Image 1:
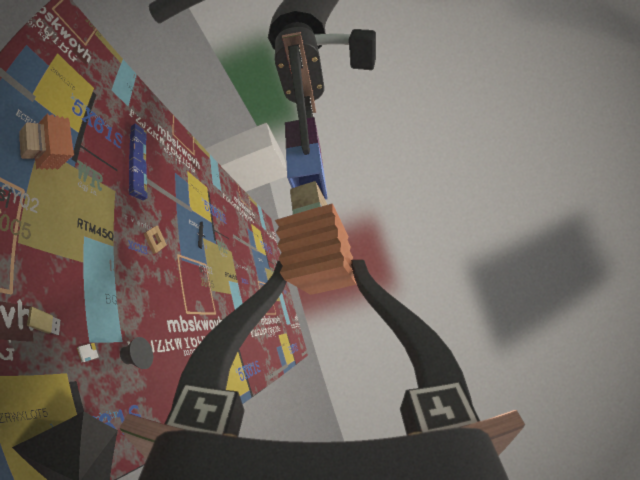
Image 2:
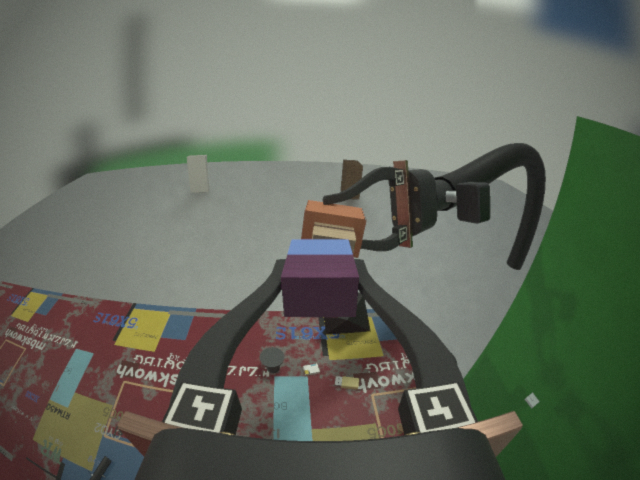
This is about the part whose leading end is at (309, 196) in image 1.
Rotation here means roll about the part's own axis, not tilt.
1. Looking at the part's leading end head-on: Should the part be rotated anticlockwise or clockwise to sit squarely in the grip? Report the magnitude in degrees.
anticlockwise, 15 degrees

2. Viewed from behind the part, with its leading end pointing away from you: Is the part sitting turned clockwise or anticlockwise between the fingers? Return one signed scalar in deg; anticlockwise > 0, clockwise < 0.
15

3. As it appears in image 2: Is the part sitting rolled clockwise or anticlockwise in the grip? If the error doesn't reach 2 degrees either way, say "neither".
clockwise

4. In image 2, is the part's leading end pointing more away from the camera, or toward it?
toward

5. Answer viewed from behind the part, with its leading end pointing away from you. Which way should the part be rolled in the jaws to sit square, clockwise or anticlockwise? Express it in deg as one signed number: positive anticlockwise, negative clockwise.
-15

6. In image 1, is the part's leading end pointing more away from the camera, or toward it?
away
